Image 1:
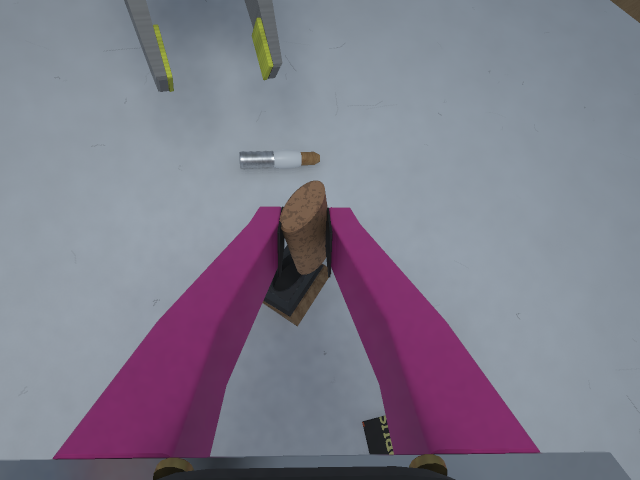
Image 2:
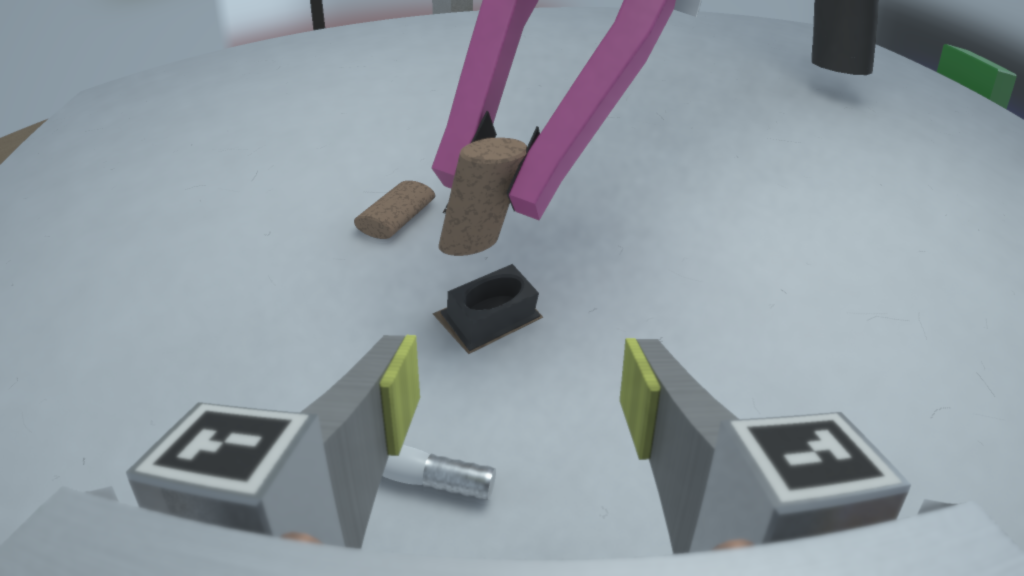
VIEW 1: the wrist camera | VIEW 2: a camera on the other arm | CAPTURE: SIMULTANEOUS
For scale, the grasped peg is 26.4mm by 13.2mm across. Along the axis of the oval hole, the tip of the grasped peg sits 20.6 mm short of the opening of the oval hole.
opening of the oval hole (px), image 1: (289, 269)
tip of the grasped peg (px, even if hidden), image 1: (314, 253)
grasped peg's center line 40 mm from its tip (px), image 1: (304, 210)
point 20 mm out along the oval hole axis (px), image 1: (288, 252)
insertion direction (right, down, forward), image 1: [-0.04, 0.50, 0.87]
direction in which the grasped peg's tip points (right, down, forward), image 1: [0.09, 0.45, 0.89]
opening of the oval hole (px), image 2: (493, 291)
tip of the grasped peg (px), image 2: (468, 242)
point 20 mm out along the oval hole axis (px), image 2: (498, 256)
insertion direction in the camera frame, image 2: [-0.12, 0.66, 0.74]
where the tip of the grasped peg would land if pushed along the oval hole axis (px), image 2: (465, 279)
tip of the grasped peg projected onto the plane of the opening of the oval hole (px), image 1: (313, 270)

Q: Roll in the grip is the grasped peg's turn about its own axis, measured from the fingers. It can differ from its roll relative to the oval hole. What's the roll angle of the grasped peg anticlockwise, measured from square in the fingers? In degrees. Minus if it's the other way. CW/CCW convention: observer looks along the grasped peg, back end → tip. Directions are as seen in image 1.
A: -32

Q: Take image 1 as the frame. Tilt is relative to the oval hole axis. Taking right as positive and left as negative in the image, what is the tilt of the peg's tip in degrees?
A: 8°

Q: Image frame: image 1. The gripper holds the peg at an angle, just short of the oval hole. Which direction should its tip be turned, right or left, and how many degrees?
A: Left, 8 degrees

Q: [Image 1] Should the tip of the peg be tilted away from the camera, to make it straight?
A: No

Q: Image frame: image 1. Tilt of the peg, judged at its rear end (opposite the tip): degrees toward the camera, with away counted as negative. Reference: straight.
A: 2°

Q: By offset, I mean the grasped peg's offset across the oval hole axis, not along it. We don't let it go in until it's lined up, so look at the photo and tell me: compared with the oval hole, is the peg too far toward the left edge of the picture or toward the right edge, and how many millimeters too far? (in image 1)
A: Toward the right edge, 13.1 mm

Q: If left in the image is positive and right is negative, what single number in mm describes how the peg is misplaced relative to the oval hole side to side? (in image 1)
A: -13.1 mm
